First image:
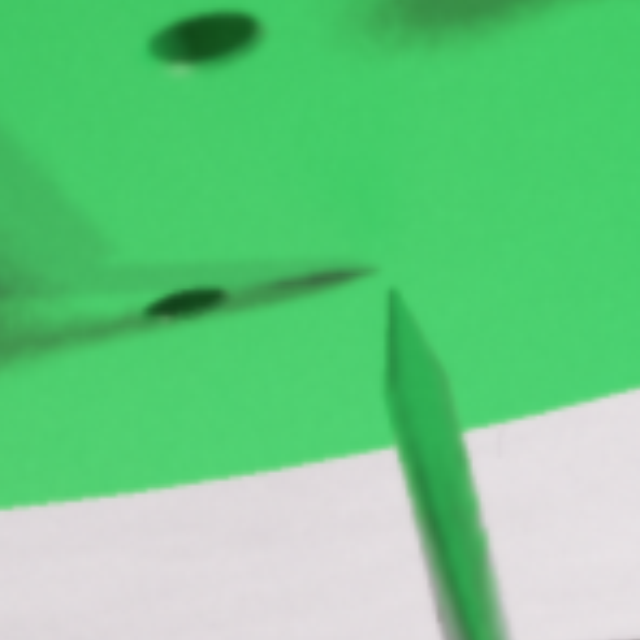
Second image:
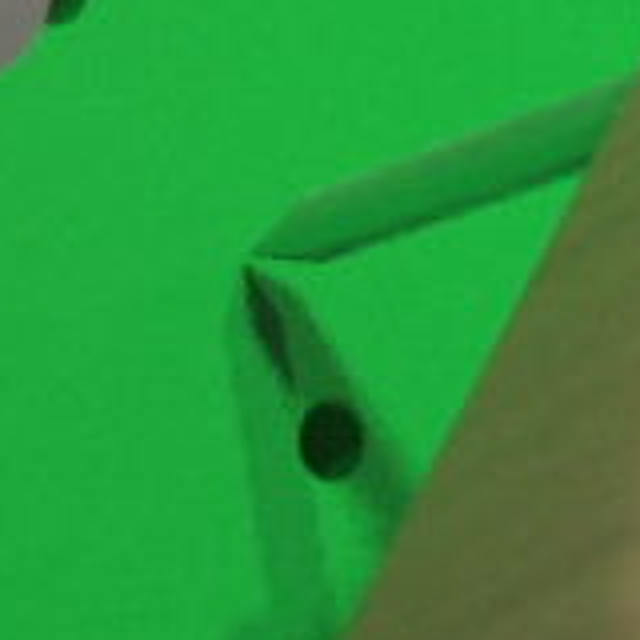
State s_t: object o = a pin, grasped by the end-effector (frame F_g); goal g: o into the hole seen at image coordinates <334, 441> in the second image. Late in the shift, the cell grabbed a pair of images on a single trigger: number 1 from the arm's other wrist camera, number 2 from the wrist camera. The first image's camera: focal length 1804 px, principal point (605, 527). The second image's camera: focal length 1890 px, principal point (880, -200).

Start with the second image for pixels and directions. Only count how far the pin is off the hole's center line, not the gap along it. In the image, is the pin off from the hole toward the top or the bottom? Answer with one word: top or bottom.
top
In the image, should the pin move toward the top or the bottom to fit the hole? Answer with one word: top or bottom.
bottom
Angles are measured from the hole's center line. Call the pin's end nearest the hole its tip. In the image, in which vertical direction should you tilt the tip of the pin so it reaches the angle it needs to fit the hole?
Down
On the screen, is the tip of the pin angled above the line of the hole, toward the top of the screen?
Yes
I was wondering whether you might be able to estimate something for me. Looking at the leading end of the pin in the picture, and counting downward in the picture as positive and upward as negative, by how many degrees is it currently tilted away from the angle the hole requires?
-3°
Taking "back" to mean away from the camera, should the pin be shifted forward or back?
back
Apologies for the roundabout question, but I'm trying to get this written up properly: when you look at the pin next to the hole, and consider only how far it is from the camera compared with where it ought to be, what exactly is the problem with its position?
It's too close to the camera
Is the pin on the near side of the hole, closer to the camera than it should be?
Yes
